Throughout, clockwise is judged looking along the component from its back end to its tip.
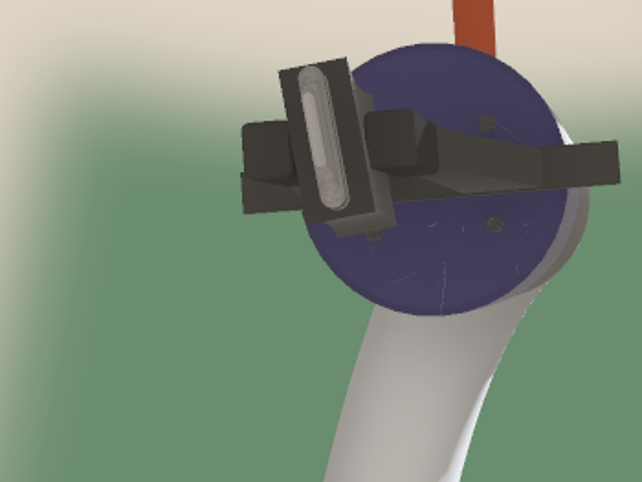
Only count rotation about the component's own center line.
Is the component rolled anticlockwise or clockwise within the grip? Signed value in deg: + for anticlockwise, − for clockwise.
-7
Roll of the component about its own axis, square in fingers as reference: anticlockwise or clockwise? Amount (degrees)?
Clockwise, 7°
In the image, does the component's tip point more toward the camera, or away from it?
Toward
